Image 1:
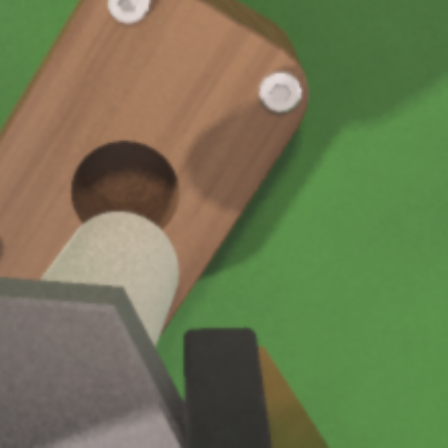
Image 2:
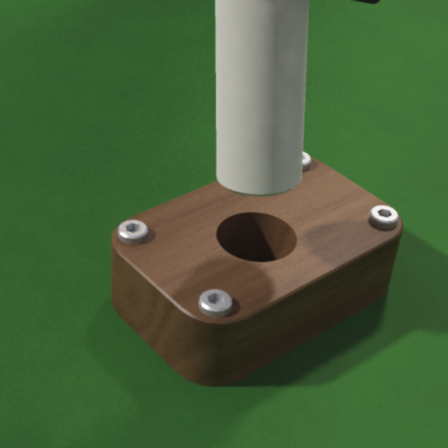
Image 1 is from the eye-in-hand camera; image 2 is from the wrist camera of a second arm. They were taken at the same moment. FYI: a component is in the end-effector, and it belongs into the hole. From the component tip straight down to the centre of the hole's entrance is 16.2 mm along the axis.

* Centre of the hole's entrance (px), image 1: (125, 192)
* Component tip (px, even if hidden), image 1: (121, 267)
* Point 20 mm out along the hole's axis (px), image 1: (119, 251)
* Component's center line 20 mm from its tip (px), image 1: (93, 320)
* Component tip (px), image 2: (259, 180)
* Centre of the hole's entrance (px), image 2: (256, 236)
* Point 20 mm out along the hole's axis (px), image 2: (266, 152)
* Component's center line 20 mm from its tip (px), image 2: (260, 76)
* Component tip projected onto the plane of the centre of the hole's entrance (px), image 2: (251, 248)
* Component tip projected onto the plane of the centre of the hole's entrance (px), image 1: (126, 218)
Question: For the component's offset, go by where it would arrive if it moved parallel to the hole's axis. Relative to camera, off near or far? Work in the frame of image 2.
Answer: Near
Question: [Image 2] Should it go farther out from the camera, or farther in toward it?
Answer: Farther out from the camera, 4 mm.
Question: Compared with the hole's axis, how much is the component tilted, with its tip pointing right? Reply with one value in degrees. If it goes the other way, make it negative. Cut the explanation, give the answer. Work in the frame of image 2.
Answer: +5
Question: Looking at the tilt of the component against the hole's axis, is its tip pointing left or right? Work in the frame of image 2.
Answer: Right
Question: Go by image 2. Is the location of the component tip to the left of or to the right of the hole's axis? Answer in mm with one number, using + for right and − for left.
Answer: -1
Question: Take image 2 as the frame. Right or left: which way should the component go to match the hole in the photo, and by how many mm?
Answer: Right, 1 mm
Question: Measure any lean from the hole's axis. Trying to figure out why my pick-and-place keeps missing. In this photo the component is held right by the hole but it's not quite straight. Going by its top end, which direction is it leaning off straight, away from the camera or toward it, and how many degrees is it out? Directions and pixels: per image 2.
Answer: Away from the camera, 9°
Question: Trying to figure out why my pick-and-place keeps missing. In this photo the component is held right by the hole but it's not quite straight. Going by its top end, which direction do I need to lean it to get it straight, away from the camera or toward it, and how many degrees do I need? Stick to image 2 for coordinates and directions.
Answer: Toward the camera, 9°
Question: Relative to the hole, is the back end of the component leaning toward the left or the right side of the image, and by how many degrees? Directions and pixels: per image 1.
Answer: Toward the left side, 8 degrees
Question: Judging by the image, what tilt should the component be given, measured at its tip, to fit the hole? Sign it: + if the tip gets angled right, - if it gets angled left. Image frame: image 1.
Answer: -8°
